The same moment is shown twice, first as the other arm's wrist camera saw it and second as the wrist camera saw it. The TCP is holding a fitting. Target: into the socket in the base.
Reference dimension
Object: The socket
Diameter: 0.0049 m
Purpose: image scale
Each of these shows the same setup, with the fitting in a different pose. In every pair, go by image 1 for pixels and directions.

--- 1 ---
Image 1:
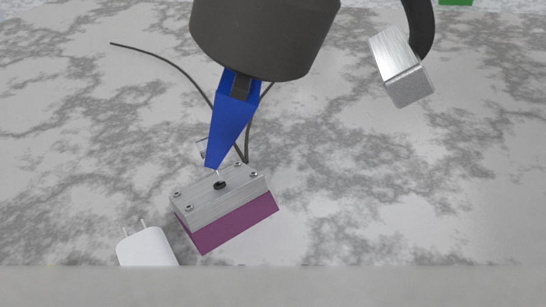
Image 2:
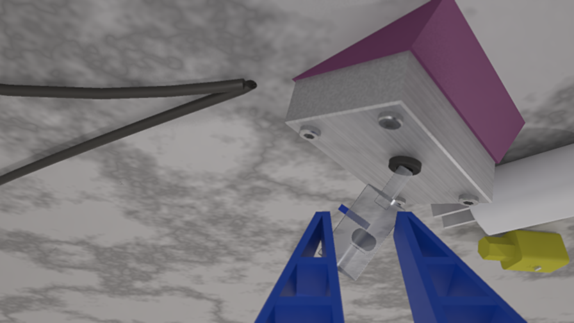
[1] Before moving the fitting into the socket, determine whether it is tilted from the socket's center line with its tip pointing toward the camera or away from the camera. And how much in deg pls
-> Toward, 28.3°

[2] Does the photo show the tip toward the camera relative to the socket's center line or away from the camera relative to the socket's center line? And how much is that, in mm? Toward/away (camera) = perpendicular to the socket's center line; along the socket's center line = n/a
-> Toward, 1.2 mm

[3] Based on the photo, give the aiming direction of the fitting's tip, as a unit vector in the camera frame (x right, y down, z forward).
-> [0.41, 0.91, -0.02]

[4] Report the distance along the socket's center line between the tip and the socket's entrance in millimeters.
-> 1.1 mm

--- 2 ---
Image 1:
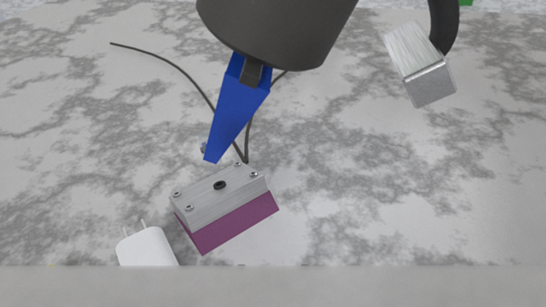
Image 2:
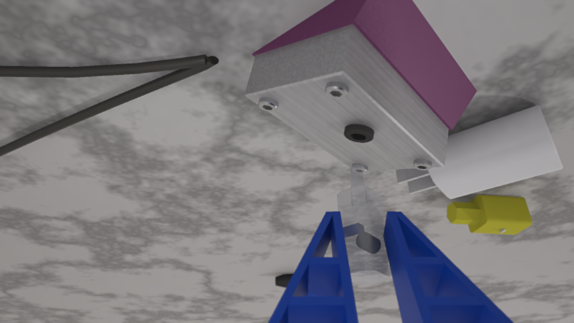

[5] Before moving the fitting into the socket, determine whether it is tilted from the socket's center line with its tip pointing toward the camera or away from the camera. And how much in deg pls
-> Away, 16.0°

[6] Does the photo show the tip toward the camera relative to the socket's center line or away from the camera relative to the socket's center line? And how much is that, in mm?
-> Toward, 0.9 mm

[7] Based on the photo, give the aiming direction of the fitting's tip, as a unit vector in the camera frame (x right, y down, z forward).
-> [0.03, 0.77, 0.64]

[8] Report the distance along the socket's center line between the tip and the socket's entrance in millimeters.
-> 10.2 mm

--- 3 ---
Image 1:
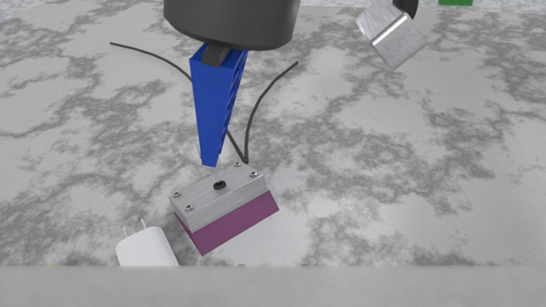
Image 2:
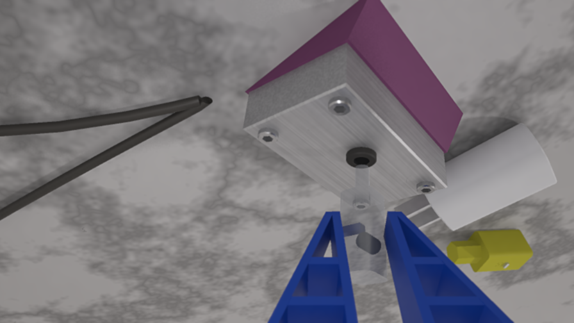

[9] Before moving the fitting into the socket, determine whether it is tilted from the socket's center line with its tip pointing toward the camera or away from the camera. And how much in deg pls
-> Away, 0.5°

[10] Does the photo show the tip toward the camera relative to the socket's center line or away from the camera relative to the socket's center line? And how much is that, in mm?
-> Toward, 0.2 mm

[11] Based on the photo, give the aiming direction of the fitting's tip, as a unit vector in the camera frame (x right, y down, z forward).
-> [0.22, 0.87, 0.44]

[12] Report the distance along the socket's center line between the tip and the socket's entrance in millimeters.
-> 2.4 mm
